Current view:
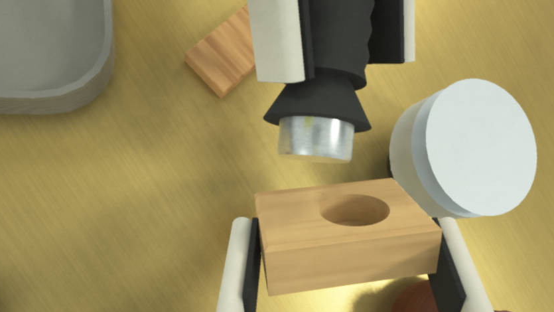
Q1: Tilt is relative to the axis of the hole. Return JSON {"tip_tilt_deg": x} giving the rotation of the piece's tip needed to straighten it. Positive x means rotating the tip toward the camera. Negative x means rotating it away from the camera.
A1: {"tip_tilt_deg": -26}
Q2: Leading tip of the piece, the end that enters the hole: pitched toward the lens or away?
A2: Toward the lens
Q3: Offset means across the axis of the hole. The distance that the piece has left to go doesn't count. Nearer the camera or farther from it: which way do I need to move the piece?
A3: Farther from it.
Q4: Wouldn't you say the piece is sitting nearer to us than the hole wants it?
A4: Yes
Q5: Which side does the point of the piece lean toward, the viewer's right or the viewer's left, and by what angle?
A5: The viewer's left, 6°
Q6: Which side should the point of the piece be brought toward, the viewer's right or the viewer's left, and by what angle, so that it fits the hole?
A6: The viewer's right, 6°
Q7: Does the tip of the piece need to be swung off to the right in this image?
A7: Yes.
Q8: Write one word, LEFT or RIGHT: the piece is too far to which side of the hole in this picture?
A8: LEFT
